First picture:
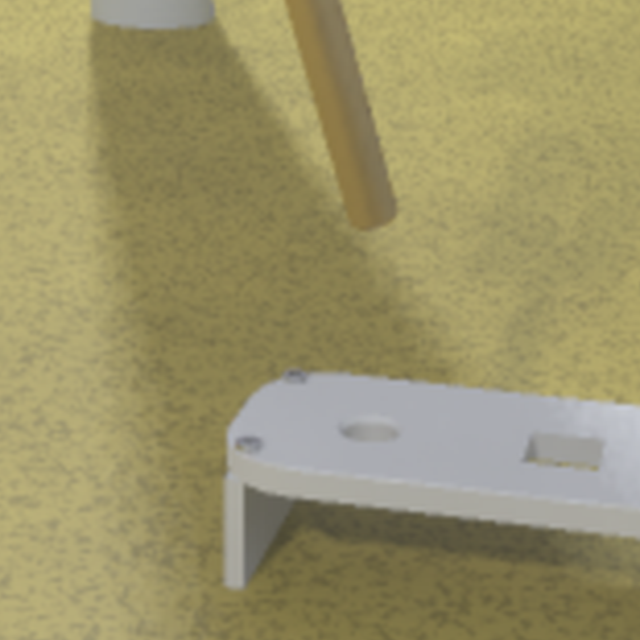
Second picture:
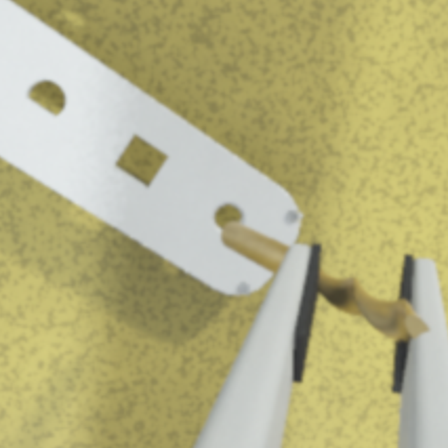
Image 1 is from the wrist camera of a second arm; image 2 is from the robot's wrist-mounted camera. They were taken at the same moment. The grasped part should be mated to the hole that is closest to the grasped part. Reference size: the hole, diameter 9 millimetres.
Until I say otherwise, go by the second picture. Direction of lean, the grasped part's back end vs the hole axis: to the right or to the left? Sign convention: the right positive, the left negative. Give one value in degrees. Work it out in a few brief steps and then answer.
Leading end at (233, 235)
50 mm back along its center line: (308, 273)
If it were straight, that would be at (243, 267)
The difference has a component of 65.2 px to the right
At about 4.5 px/mm, that's 65.2 / 4.5 = 14.5 mm
Its back end leans asin(14.5 / 50) = 17° that way, so its leading end points to the left
Answer: +17
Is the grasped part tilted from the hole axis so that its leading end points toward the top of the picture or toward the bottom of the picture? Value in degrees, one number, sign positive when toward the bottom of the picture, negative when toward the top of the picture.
-3
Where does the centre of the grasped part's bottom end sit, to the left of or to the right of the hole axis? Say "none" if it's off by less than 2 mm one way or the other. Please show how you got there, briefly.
Leading end at (233, 235), hole at (228, 218)
Gap along the axis ≈ 34.3 mm
Pushed straight in, it lands at (228, 220)
Its miss has a component of 0.2 px to the left
Scale that way ≈ 3.17 px/mm
Offset = 0.2 / 3.17 = 0.1 mm
Answer: none
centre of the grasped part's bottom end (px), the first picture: (375, 221)
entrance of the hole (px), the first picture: (370, 428)
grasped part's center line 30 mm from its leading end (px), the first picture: (321, 31)
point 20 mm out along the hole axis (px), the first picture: (374, 311)
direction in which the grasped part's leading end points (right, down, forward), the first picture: [0.22, 0.83, 0.50]
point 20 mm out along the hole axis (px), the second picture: (231, 226)
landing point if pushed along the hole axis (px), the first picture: (369, 427)
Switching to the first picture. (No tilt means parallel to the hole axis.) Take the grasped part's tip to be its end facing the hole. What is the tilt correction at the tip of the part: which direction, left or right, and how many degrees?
Left, 16°
